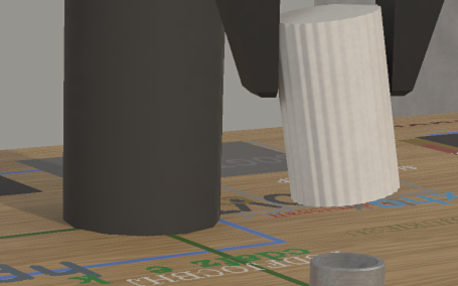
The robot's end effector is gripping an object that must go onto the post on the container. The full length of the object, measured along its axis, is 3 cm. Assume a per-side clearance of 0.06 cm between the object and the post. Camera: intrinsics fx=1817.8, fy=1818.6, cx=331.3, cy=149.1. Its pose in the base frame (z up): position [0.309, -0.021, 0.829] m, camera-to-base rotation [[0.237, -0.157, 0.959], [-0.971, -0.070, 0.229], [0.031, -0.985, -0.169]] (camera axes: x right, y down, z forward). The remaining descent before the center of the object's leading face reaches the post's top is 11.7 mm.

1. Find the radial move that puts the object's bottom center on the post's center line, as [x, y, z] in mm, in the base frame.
[0.9, -0.5, 0.0]

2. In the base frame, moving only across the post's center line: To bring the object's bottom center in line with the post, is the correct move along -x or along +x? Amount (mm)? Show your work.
Move right ≈ 0.7 mm, along [0.22, -0.97, 0.00]
Move to the far side ≈ 0.8 mm, along [0.97, 0.22, 0.00]
x: 0.7 × 0.22 + 0.8 × 0.97 = 0.9 mm
Answer: +x, 0.9 mm

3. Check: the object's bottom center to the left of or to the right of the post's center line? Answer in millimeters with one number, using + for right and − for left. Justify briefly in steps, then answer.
Bottom at (345, 191), post at (347, 260)
Gap along the axis ≈ 11.7 mm
Pushed straight on, it lands at (343, 261)
Its miss has a component of 4.4 px left
Scale that way ≈ 6.08 px/mm
Offset = 4.4 / 6.08 = 0.7 mm
Answer: -0.7

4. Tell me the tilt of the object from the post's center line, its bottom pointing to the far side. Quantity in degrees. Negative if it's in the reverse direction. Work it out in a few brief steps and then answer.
If it were straight, the object would be seen about 79° from end-on
It's seen about 76° from end-on
Its rear end leans 79 - 76 = 3° to the near side, so its bottom points to the far side
Answer: 3

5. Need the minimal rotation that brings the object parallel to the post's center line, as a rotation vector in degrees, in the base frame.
[7, 5, 0]

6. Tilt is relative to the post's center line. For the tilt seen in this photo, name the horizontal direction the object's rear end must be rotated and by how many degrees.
Right, 8°

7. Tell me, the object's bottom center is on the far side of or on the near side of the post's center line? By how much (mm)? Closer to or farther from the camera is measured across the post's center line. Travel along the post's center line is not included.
near side, 0.8 mm
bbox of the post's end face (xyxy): [310, 252, 385, 269]
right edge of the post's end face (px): (385, 262)
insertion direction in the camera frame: [-0.03, 0.99, 0.17]
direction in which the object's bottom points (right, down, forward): [0.11, 0.97, 0.23]
